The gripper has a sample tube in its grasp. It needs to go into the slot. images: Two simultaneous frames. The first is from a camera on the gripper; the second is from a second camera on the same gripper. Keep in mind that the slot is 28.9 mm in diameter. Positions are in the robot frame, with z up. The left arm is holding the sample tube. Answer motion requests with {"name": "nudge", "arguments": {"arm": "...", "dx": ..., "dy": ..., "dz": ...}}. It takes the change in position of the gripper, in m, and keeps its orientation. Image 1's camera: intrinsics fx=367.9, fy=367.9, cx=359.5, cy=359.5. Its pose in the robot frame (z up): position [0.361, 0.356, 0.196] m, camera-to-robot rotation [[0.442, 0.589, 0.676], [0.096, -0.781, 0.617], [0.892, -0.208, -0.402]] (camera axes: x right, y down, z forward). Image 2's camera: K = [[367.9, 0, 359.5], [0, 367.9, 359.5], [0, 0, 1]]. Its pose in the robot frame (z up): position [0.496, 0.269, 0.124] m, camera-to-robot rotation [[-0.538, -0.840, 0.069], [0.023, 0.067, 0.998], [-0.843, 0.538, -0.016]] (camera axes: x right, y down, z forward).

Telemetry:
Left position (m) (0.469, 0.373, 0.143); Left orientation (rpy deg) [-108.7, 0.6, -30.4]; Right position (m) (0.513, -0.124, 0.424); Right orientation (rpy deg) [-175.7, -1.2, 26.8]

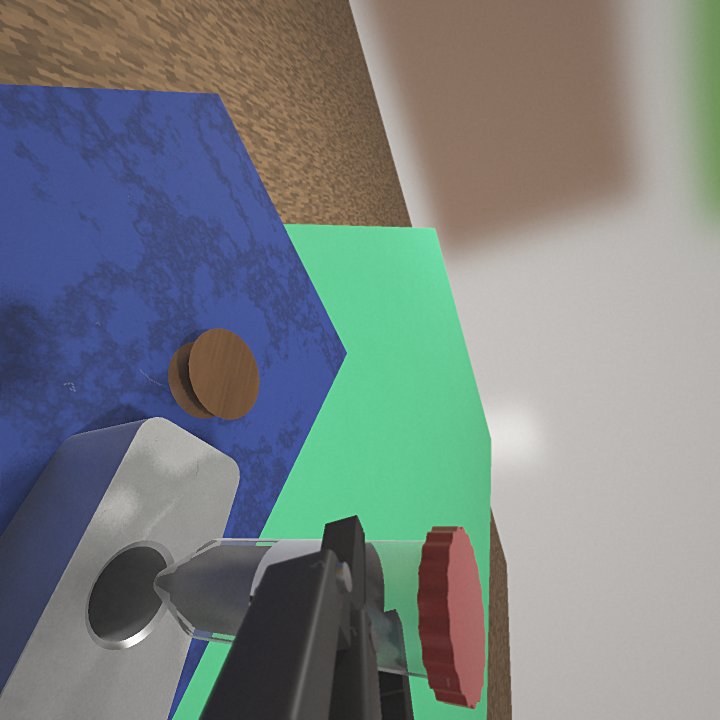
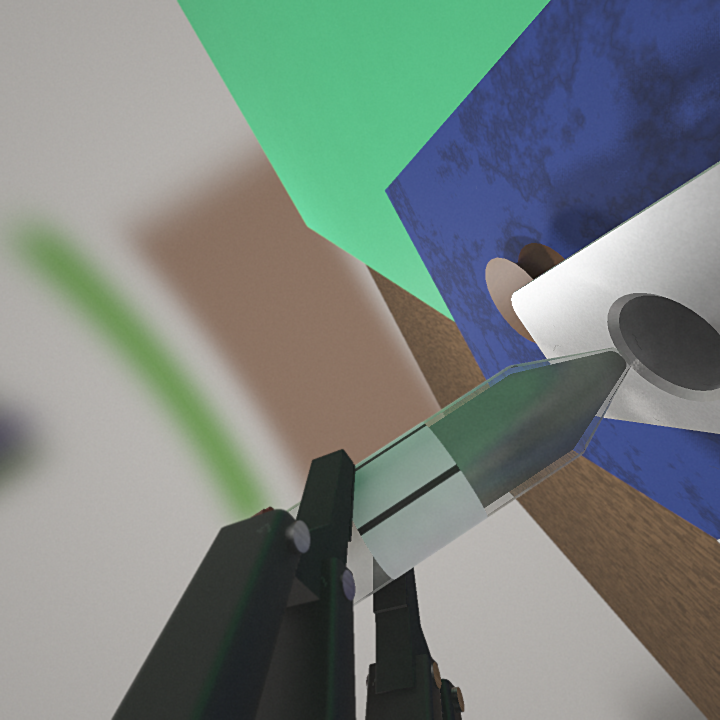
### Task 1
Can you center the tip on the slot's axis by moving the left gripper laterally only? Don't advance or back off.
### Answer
{"name": "nudge", "arguments": {"arm": "left", "dx": -0.003, "dy": -0.004, "dz": 0.000}}
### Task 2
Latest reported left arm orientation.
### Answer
[-108.7, 0.6, -30.4]
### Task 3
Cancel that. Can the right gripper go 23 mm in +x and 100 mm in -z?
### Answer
{"name": "nudge", "arguments": {"arm": "right", "dx": 0.023, "dy": 0.000, "dz": -0.100}}
